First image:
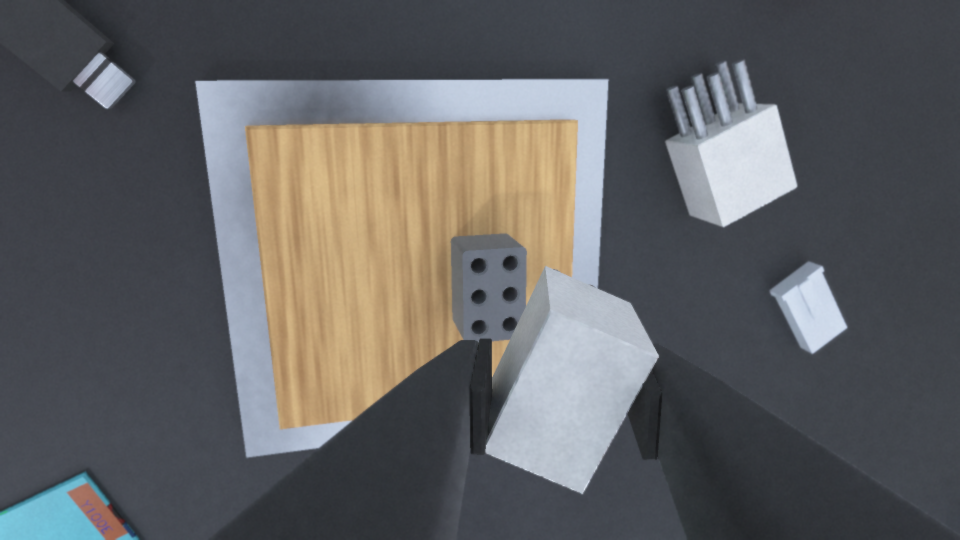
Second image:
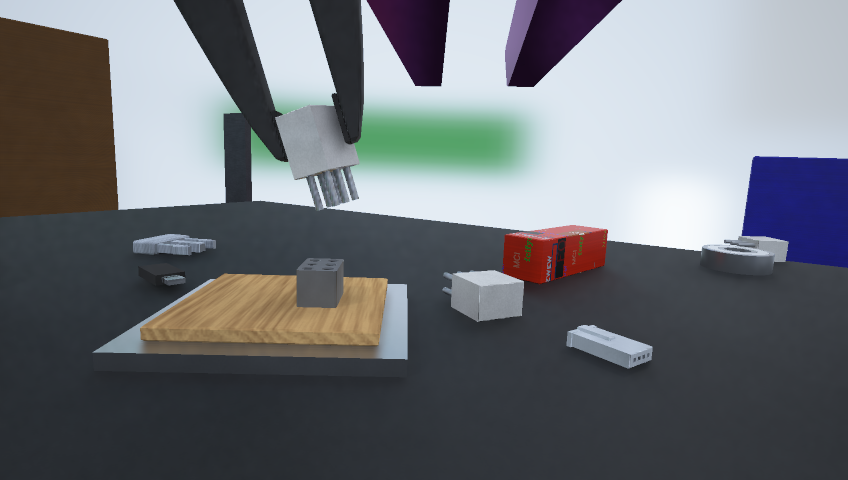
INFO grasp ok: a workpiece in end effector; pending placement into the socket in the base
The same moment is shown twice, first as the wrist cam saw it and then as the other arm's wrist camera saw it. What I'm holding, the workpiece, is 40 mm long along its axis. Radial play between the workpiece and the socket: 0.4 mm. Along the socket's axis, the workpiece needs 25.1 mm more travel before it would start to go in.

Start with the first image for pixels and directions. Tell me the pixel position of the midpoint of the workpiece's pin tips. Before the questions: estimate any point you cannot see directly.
[555, 317]
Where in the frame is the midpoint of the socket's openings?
[495, 296]
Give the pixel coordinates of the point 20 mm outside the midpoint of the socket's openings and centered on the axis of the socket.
[518, 325]
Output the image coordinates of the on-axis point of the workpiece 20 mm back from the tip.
[560, 354]
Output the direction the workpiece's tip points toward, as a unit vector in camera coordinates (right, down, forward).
[0.07, -0.26, 0.96]
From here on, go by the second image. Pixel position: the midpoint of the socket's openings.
[321, 264]
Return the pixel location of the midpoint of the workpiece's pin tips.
[338, 204]
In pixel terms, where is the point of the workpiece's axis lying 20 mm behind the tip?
[324, 158]
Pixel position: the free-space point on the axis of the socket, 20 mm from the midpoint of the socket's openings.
[321, 217]
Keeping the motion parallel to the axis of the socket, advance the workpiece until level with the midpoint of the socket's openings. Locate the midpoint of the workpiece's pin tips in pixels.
[337, 263]
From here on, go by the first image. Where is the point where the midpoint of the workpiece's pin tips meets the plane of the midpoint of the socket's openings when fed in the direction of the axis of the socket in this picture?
[520, 282]
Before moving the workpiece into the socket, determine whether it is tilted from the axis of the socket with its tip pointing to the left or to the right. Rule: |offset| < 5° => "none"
right
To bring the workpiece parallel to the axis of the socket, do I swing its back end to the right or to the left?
right
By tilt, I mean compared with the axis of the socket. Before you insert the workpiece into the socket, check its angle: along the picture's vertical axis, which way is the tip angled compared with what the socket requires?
Down
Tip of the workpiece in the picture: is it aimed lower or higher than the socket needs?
lower
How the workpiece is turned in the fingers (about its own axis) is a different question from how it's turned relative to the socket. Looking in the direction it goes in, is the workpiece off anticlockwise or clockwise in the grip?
clockwise
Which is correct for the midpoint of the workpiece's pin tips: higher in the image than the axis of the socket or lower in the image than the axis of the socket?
higher
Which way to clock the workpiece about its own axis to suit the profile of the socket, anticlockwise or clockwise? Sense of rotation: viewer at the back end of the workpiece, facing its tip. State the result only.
anticlockwise
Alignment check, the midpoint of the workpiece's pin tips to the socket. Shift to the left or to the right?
left
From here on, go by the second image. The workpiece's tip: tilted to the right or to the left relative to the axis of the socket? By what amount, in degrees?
17° right
